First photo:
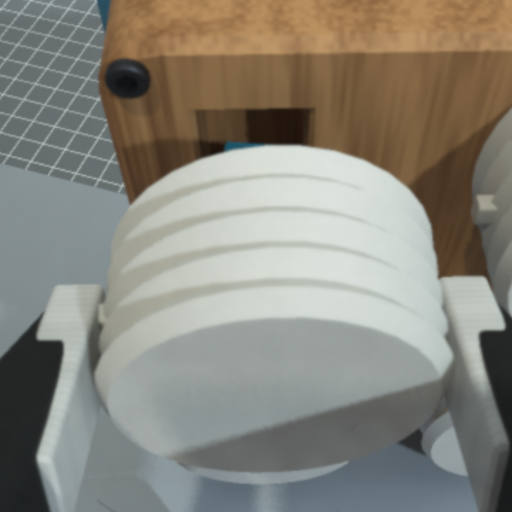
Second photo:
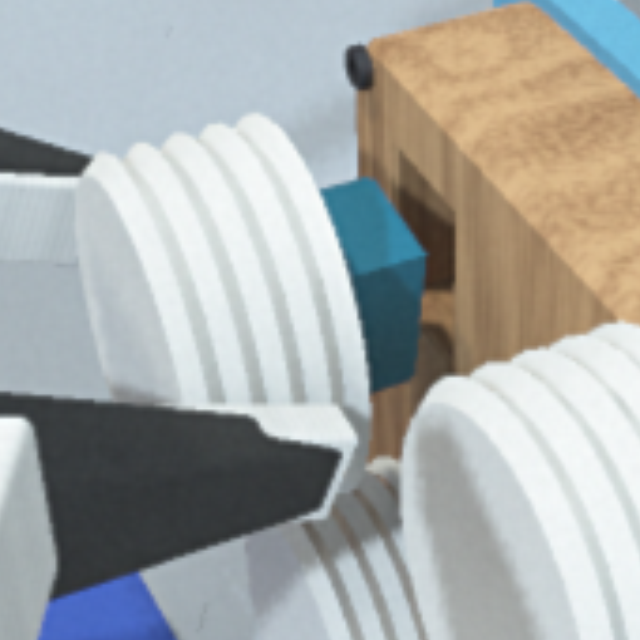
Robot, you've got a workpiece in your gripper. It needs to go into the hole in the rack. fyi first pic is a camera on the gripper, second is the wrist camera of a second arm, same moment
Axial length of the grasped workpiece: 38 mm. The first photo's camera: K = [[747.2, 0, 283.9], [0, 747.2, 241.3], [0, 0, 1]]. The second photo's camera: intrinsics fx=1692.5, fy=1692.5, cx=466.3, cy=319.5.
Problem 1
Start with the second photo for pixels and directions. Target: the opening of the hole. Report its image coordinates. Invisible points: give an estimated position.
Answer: (422, 256)
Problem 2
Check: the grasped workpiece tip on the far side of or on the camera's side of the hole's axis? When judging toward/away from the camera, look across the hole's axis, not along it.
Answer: Camera's side
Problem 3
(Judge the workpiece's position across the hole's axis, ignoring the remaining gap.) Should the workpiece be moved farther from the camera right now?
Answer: Yes
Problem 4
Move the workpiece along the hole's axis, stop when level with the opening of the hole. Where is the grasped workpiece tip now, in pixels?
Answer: (430, 268)
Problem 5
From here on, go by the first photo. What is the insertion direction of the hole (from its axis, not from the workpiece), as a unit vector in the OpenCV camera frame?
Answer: [-0.03, -0.82, 0.57]
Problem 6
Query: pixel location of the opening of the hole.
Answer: (254, 167)
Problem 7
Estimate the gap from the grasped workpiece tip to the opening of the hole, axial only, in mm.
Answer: 5.4 mm
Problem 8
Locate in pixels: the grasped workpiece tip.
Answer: (269, 193)
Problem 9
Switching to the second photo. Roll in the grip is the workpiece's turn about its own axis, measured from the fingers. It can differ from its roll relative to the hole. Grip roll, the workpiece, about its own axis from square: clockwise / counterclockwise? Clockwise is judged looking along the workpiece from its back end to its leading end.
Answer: Clockwise
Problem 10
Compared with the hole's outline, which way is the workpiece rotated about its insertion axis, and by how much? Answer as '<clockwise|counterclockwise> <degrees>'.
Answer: clockwise 8
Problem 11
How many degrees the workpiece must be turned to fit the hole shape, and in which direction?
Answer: 8° counterclockwise
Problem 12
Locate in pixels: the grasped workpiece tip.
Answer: (395, 278)
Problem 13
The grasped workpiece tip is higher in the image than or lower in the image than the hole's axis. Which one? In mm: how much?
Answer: Lower, 1.9 mm
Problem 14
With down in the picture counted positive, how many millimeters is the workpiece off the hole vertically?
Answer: 1.9 mm
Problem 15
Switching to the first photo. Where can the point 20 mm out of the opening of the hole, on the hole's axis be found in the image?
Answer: (255, 265)
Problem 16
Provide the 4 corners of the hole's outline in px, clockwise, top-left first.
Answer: (194, 113), (310, 111), (305, 213), (208, 214)
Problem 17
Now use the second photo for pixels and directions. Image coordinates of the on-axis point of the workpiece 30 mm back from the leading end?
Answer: (192, 341)
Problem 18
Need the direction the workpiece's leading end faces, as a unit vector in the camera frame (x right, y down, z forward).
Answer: [0.88, -0.29, 0.37]
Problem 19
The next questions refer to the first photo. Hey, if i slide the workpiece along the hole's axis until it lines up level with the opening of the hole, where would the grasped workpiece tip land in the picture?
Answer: (269, 168)
